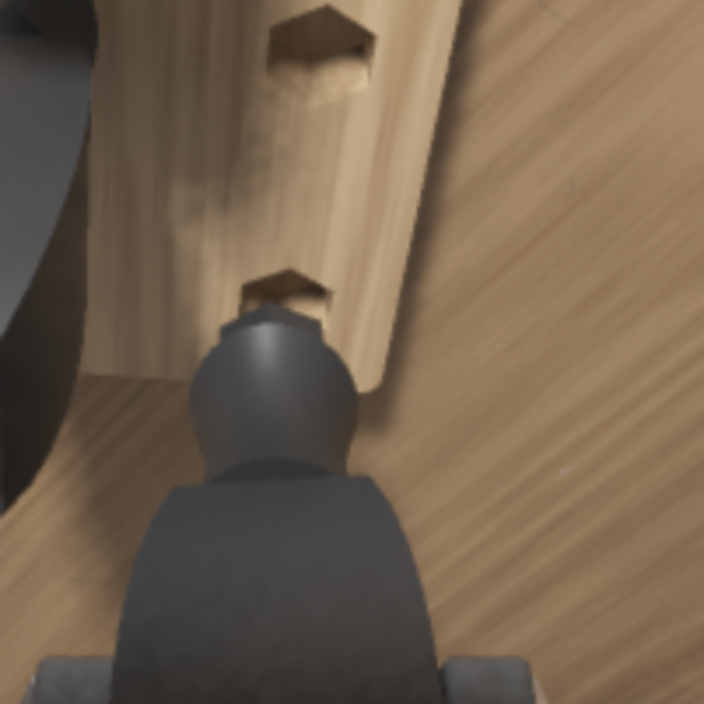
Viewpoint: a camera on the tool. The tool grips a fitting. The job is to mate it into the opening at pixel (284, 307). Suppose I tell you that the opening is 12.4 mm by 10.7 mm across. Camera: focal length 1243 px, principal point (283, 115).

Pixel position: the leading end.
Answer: (272, 343)
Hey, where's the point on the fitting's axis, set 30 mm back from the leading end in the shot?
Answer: (280, 622)
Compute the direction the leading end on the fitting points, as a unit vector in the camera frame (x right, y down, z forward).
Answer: [-0.03, -0.57, 0.82]
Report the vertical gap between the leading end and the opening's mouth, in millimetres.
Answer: 19.8 mm
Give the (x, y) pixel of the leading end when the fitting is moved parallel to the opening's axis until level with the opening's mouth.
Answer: (273, 214)
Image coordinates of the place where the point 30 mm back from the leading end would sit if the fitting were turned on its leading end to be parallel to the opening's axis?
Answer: (269, 621)
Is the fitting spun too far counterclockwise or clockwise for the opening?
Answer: Counterclockwise
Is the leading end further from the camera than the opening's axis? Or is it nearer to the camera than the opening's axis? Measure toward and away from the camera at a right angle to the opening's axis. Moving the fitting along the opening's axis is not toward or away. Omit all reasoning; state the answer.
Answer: Nearer
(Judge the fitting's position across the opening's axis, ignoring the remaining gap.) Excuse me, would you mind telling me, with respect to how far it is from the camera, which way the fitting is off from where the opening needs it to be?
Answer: Too near the camera
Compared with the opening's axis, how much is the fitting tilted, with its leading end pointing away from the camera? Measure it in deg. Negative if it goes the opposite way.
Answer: 0
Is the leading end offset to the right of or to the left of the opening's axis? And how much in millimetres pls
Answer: Left, 1.3 mm
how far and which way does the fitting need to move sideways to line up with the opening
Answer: 1.3 mm right
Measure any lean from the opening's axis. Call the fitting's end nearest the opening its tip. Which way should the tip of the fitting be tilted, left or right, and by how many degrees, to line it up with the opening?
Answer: Right, 2 degrees
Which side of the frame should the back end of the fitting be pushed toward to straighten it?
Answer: Left
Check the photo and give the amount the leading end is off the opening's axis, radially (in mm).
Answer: 13.9 mm
